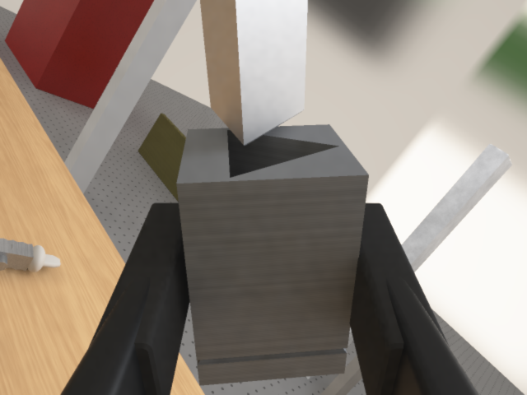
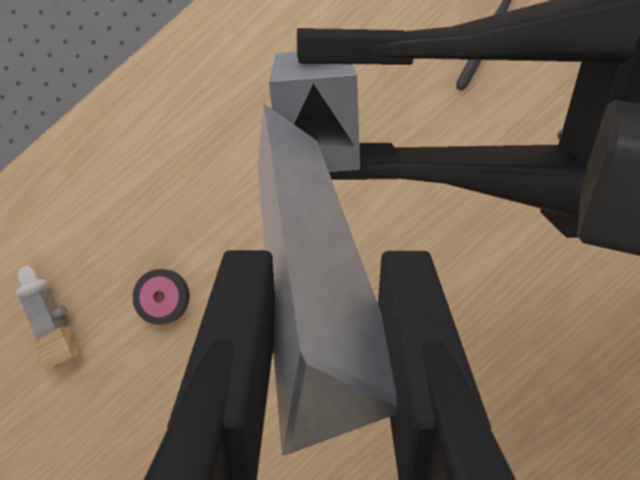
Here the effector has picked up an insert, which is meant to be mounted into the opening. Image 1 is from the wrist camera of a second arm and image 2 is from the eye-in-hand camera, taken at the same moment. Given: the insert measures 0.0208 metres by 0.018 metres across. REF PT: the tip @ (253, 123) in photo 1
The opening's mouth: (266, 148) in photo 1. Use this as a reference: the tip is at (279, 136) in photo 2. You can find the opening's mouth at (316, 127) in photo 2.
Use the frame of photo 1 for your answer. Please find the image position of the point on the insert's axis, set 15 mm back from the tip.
(250, 49)
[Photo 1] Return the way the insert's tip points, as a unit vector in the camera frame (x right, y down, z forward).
[0.02, 0.83, 0.56]
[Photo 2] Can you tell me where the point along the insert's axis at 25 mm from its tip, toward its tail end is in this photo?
(285, 168)
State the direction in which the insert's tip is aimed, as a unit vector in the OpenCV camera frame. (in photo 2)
[-0.14, -0.52, 0.84]
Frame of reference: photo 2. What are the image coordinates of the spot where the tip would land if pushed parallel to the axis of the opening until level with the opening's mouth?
(279, 135)
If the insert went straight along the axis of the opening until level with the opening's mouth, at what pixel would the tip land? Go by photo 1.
(253, 129)
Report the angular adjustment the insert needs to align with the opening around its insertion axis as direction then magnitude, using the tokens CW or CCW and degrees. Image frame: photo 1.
CW 18
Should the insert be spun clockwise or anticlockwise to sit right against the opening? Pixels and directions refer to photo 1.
clockwise
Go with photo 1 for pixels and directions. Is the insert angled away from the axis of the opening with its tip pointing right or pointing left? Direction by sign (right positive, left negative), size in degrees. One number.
1
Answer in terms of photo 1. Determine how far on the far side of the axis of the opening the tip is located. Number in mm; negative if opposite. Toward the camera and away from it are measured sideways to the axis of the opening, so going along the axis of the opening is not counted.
11.7
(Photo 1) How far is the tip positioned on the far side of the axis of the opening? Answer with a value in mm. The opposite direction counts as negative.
11.7
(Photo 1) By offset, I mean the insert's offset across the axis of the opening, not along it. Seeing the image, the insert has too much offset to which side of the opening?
The left
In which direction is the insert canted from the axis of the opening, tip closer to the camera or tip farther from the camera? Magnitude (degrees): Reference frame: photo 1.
6° farther
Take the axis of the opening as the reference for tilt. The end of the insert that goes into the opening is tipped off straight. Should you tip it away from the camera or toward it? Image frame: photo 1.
toward
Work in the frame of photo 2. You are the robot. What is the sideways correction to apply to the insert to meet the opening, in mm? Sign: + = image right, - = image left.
+11.6 mm
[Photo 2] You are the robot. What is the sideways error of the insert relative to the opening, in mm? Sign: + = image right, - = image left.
-11.6 mm
